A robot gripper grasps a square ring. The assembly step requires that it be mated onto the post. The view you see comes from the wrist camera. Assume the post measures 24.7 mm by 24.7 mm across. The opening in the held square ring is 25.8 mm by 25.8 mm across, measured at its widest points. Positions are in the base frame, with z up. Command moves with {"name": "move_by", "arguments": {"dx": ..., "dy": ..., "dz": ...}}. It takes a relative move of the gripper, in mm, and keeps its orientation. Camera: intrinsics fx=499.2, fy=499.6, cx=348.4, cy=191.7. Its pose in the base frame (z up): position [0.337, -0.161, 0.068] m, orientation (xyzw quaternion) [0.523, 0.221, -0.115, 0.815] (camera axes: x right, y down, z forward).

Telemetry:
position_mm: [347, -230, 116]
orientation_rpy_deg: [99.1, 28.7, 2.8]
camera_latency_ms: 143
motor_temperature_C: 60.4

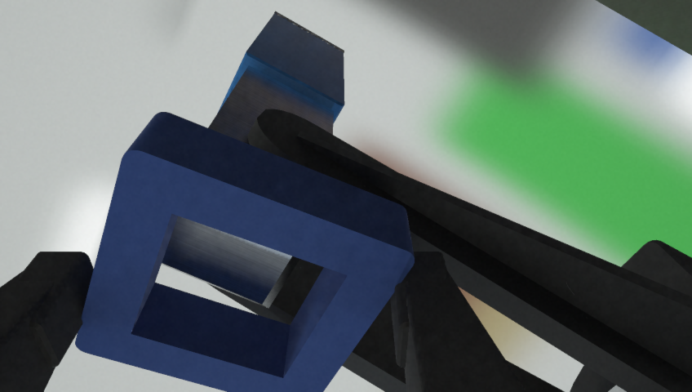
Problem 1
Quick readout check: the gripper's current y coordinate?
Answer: -230
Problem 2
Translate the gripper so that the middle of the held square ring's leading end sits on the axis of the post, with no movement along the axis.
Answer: {"name": "move_by", "arguments": {"dx": -3, "dy": 0, "dz": 0}}
